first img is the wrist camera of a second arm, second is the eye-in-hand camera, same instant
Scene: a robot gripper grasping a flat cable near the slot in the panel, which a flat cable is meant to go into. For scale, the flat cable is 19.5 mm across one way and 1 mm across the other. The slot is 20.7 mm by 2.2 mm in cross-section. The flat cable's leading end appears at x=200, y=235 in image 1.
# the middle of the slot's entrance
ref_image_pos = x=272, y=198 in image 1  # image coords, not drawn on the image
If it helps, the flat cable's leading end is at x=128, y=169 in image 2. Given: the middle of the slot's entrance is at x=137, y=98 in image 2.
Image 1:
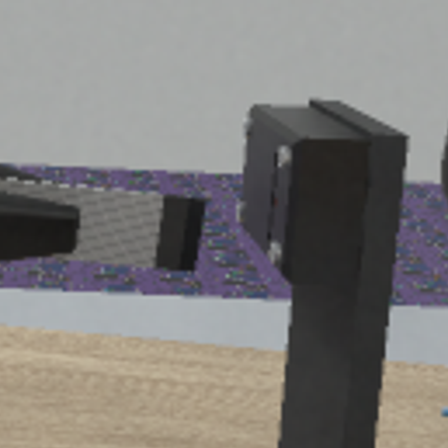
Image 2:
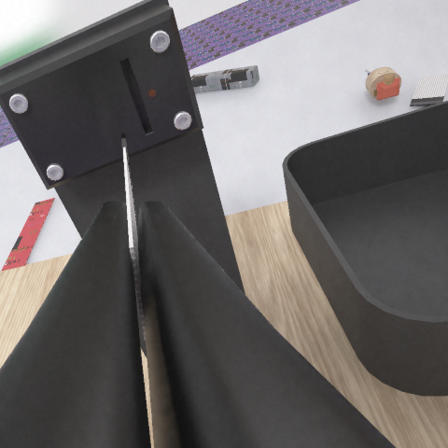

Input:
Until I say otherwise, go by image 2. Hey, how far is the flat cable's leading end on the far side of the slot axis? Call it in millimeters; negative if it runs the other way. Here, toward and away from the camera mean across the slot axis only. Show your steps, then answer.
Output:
Image 2: tip at x=128, y=169, slot at x=137, y=98
Image 1: tip at x=200, y=235, slot at x=272, y=198
Let g be the gap along the axis, d the offset away from image 2's camera, and s the offset to the right in image 2
s ≈ -8.1 mm
In image 2 it looks 14.7 mm out along the axis: 0.29 g + 0.95 d + 0.11 s = 14.7
In image 1 it looks 16.5 mm out along the axis: 0.97 g + 0.06 d - 0.23 s = 16.5
Solving: g = 14.3 mm, d = 12.0 mm
So: 12.0
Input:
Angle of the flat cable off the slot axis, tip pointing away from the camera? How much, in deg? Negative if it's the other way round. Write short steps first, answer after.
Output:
If it were straight, the flat cable would be seen about 25° from end-on
It's seen about 23° from end-on
Its rear end leans 25 - 23 = 2° nearer to the camera, so its tip points further from the camera
So: 2
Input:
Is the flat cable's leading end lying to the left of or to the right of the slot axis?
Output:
Left
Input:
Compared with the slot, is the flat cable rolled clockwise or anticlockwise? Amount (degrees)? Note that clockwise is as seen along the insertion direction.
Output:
Clockwise, 13°
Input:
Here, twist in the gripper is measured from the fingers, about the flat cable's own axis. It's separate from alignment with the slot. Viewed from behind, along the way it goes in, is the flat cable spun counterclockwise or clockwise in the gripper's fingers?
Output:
counterclockwise
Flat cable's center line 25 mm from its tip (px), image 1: x=96, y=225
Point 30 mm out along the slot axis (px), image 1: x=142, y=193
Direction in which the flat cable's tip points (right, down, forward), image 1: [1.00, 0.10, 0.00]
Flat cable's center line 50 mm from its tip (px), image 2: x=139, y=297
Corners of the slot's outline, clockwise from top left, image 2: x=120, y=62, x=128, y=58, x=153, y=131, x=145, y=134
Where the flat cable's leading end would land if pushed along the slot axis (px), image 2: x=123, y=148
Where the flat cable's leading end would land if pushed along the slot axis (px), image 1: x=260, y=237
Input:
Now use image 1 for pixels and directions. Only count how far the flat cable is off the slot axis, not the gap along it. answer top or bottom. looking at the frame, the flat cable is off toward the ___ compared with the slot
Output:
bottom
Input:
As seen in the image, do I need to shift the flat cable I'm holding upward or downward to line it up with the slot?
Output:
upward
